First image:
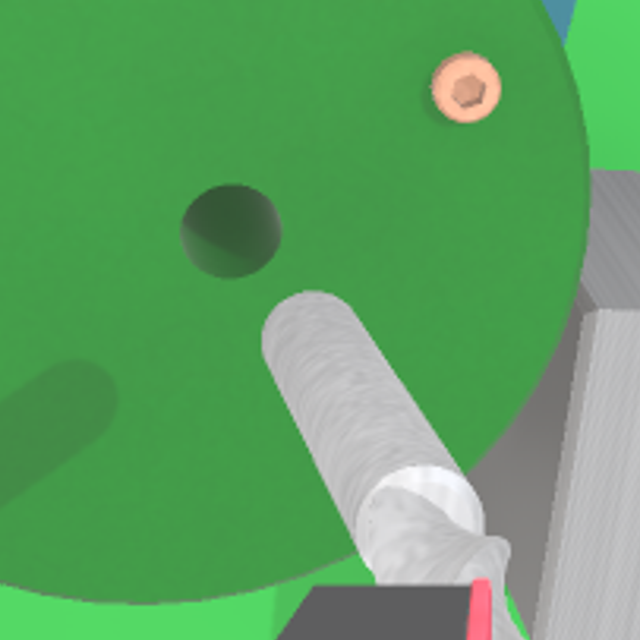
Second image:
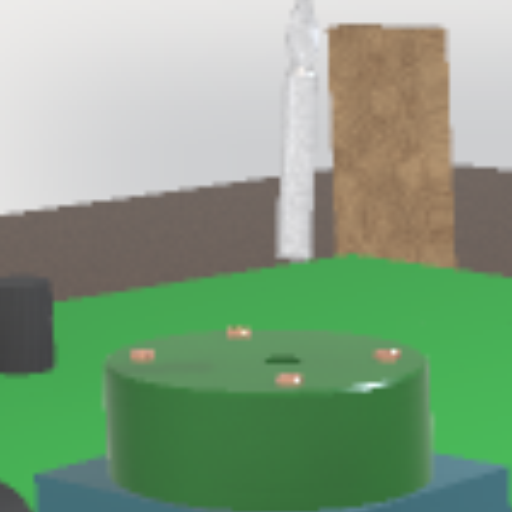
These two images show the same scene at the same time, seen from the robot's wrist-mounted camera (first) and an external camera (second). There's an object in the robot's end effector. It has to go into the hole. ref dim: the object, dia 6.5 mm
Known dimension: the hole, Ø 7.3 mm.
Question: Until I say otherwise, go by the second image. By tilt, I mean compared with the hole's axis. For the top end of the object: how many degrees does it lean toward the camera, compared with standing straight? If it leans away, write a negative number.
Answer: -9°

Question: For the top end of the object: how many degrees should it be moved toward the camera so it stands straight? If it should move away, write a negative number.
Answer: +9°

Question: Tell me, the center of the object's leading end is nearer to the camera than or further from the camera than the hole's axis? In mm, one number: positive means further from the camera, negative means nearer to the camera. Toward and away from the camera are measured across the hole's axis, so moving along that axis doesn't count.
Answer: -0.5

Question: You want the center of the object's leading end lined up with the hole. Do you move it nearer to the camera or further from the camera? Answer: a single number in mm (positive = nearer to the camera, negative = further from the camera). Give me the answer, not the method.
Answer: -0.5

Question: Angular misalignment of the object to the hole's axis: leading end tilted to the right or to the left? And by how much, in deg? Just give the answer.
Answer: Left, 5 degrees

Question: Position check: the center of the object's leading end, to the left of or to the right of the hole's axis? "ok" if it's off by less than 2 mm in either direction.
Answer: Right
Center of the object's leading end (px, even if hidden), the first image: (310, 338)
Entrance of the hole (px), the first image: (231, 232)
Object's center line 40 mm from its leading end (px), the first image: (431, 547)
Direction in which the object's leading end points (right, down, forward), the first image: [-0.26, -0.32, 0.91]
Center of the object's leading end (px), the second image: (293, 259)
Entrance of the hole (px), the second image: (283, 360)
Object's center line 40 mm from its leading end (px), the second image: (301, 59)
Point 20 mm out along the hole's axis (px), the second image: (278, 261)
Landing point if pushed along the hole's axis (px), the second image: (297, 361)
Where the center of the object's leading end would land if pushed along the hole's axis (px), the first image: (268, 219)
